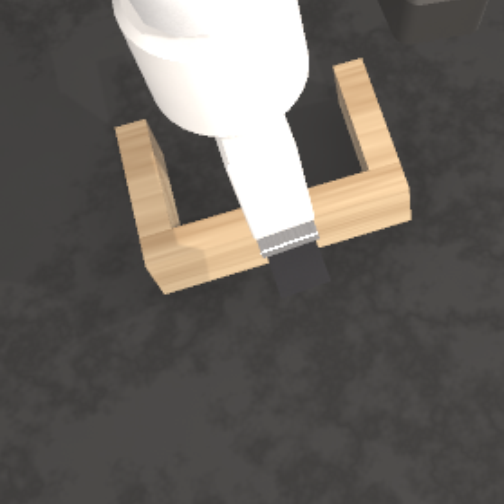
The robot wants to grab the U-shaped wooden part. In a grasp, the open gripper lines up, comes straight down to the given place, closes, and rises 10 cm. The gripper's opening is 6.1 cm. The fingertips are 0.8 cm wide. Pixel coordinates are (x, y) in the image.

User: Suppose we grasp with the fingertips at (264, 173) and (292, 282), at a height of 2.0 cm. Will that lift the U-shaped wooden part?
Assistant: Yes
